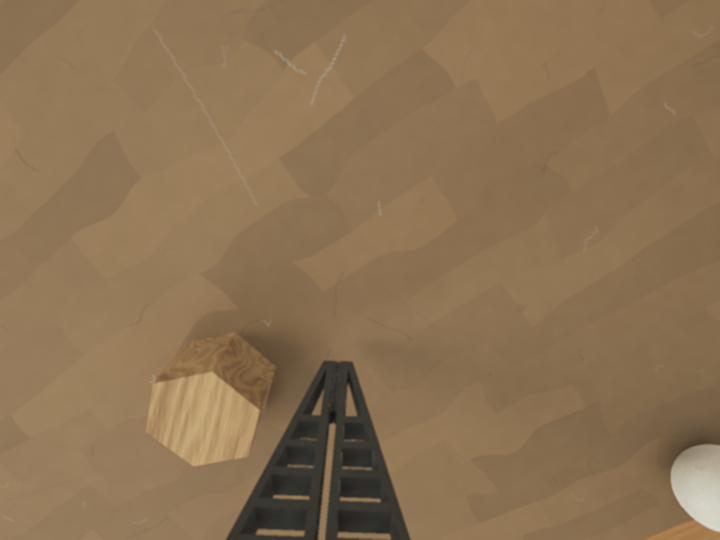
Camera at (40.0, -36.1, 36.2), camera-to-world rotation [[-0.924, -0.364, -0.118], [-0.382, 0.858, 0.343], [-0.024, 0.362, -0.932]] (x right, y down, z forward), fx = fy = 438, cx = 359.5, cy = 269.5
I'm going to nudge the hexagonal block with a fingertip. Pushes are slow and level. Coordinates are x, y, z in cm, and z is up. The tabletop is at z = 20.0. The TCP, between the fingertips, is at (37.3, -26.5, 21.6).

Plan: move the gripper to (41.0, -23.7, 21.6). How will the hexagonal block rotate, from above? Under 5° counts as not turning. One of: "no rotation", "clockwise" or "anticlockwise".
no rotation

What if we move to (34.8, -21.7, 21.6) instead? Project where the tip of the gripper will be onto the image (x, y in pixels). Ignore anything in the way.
(352, 473)
